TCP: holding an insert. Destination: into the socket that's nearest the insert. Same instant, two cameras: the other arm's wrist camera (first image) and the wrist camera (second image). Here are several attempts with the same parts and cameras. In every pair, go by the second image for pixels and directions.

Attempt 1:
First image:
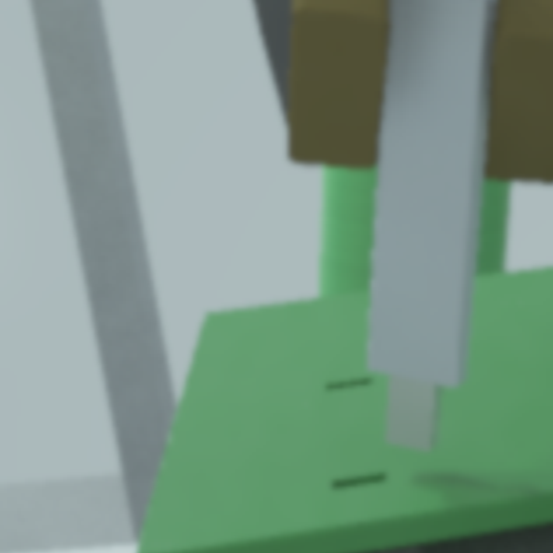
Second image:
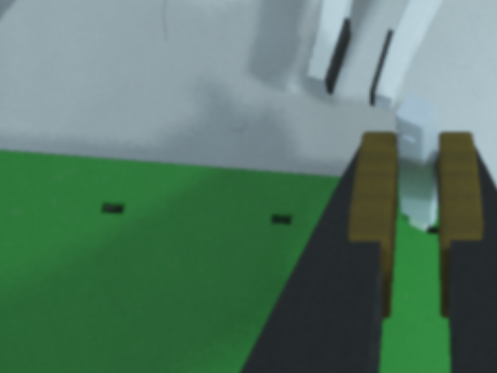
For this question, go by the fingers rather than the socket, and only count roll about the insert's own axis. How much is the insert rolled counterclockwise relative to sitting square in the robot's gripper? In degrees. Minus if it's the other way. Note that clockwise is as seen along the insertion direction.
-27

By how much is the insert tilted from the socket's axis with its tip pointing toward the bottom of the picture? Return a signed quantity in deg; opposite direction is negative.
6

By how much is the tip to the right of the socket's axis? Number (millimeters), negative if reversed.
-6

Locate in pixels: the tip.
(418, 224)

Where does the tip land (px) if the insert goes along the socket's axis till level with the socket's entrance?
(416, 227)

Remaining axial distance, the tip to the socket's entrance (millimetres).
3 mm

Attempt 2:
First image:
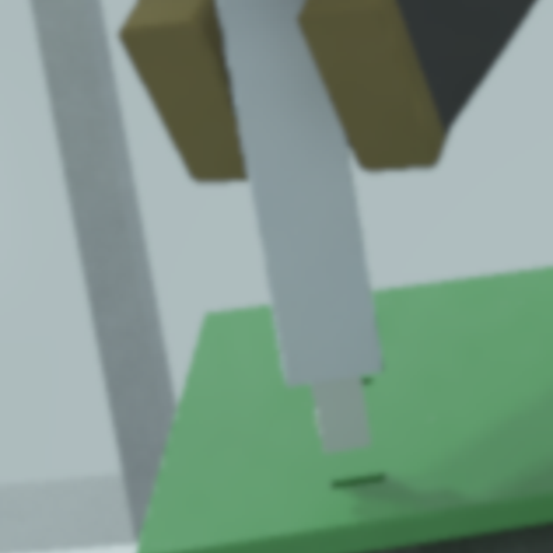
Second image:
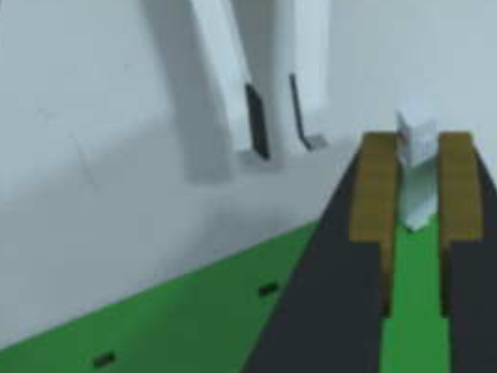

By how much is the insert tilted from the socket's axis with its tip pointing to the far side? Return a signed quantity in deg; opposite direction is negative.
0

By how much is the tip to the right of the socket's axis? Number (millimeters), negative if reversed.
1

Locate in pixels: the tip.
(419, 224)

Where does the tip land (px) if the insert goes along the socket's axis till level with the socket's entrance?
(419, 229)

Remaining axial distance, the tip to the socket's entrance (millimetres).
3 mm

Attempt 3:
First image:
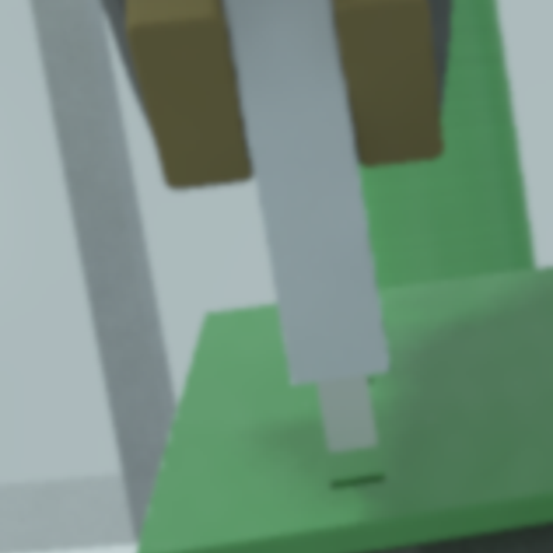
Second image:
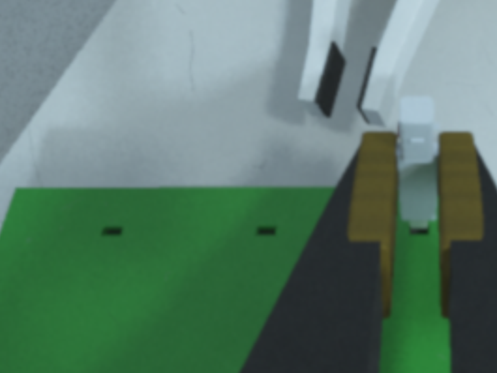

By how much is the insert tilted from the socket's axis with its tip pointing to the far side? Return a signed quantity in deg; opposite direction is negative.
0

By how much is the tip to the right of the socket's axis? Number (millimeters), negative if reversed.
0

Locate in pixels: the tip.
(418, 224)

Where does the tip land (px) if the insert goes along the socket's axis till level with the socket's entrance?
(418, 229)

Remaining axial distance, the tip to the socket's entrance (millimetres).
4 mm

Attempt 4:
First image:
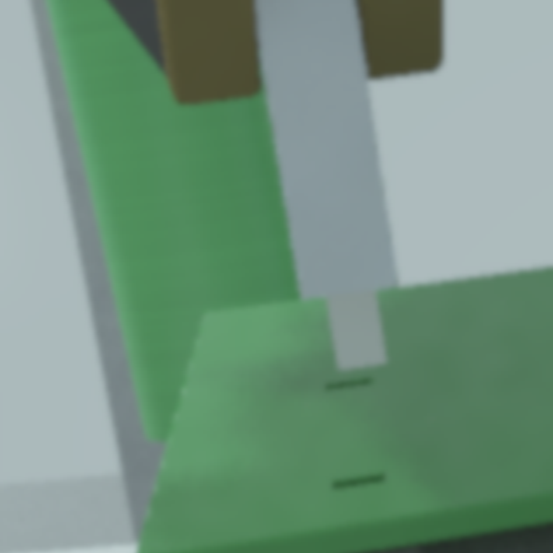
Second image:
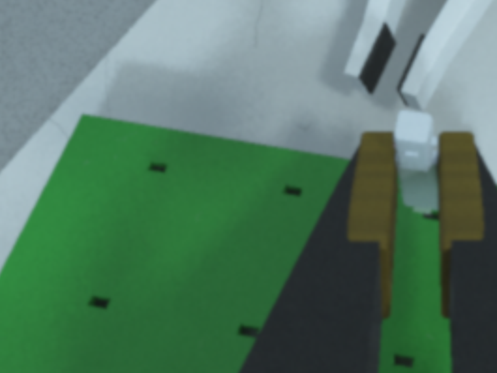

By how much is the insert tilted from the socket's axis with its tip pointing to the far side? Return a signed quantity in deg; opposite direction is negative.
6

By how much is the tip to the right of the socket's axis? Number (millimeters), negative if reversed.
-3

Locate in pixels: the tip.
(422, 209)

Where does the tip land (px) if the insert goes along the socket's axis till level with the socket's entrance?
(423, 222)

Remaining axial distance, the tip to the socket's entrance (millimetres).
11 mm

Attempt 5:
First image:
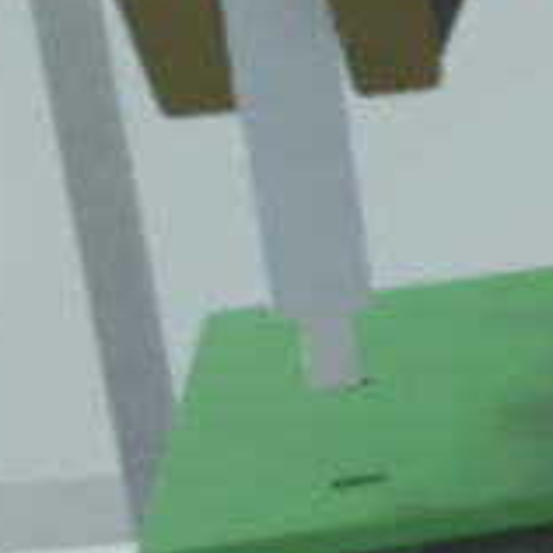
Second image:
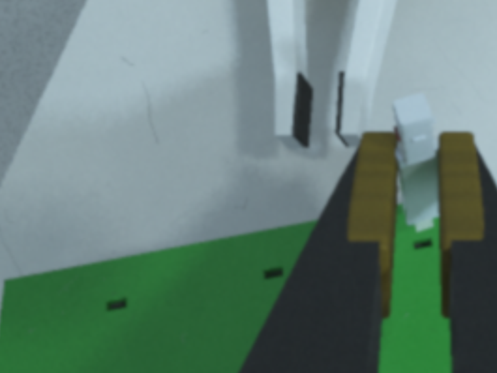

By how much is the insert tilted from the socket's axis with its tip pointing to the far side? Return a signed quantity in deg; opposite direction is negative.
-2

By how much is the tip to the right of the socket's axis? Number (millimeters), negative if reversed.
1

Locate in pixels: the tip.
(423, 225)

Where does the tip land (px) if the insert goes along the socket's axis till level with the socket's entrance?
(424, 238)

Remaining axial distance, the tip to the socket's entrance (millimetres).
11 mm

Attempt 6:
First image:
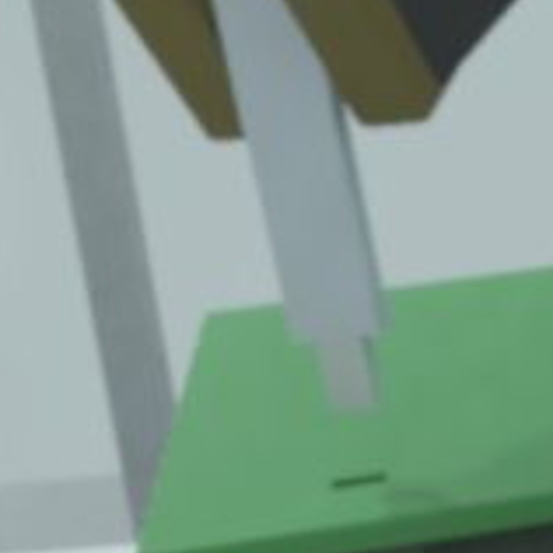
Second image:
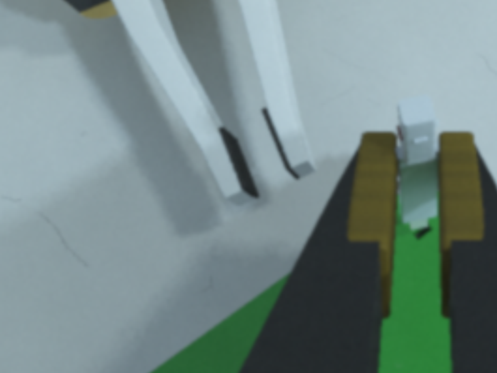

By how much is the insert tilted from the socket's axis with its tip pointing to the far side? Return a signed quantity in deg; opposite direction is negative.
-1

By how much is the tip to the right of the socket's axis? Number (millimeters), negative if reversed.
-1

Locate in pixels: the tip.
(418, 224)

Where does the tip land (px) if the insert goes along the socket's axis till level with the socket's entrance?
(420, 233)

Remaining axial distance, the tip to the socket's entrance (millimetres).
8 mm
